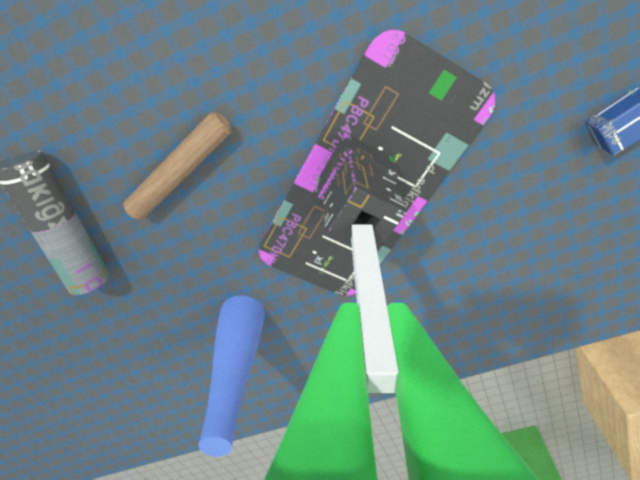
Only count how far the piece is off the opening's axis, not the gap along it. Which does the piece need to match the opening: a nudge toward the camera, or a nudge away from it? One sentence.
It needs a nudge toward the camera.
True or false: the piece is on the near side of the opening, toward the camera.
False
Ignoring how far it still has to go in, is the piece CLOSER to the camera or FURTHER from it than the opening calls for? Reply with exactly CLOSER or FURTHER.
FURTHER
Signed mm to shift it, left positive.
-2 mm
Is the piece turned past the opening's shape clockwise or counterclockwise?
counterclockwise
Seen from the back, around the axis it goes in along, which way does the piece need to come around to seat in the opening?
Clockwise
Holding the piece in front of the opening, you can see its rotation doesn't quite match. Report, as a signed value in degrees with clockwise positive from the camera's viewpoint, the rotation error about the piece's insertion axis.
-28.9 degrees
